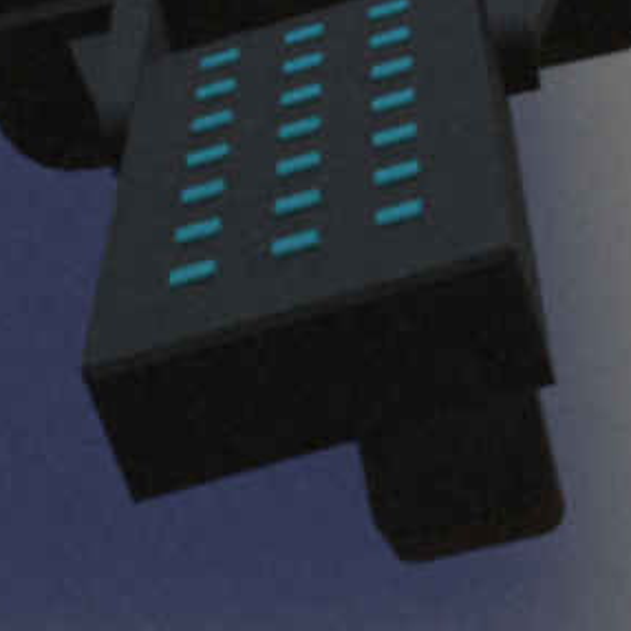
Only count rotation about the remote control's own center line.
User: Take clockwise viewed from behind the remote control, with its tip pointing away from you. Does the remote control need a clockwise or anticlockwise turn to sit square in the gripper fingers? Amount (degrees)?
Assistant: Anticlockwise, 4°
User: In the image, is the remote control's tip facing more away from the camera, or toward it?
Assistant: Toward
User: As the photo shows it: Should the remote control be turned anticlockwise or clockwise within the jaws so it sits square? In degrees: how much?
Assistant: Clockwise, 4°
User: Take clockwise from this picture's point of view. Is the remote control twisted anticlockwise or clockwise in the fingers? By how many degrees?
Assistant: Anticlockwise, 4°
